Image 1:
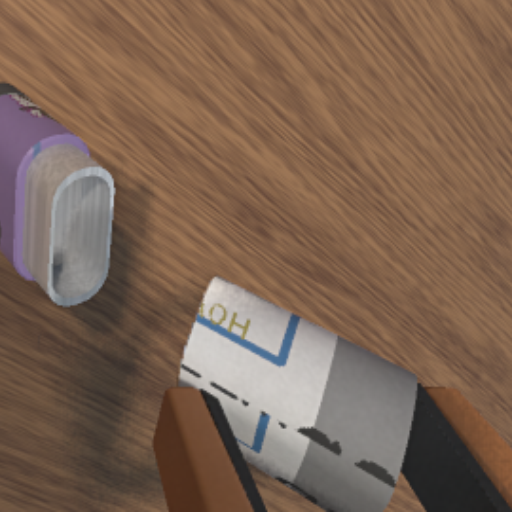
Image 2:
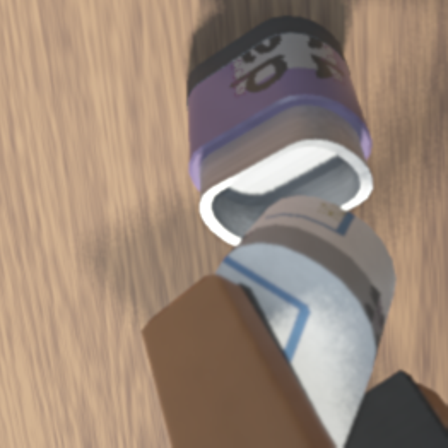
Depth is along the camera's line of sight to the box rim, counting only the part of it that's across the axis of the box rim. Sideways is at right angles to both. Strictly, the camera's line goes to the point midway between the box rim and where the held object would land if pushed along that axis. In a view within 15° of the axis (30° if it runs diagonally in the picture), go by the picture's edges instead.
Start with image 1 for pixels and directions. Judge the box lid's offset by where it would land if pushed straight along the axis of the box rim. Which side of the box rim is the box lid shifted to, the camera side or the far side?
The far side, 4 mm.

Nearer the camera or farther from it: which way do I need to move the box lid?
Nearer the camera.

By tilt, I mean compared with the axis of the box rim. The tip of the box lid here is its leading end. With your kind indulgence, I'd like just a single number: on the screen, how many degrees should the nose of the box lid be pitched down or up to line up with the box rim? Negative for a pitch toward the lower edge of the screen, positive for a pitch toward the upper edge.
+18°

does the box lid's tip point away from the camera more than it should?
no

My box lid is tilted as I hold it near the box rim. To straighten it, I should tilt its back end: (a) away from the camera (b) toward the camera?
b
